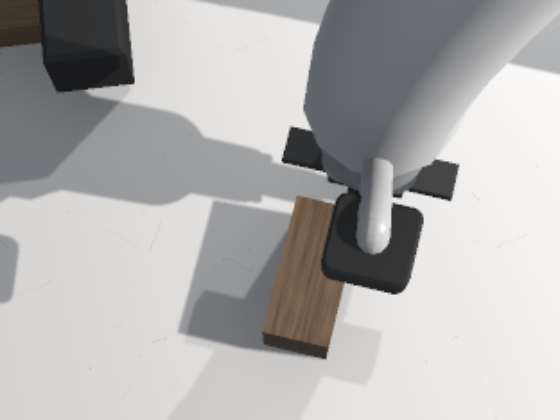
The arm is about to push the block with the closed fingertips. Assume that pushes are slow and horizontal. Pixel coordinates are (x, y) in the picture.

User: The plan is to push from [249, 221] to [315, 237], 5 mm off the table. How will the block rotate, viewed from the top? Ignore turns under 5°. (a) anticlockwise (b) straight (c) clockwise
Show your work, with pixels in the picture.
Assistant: In the picture, it goes mostly right.
The center of mass is at [311, 278]. Projected to the push's height, it's at [311, 284].
The push's line passes above the center of mass.
Pushing right, above the center of mass, turns it clockwise.
Answer: c
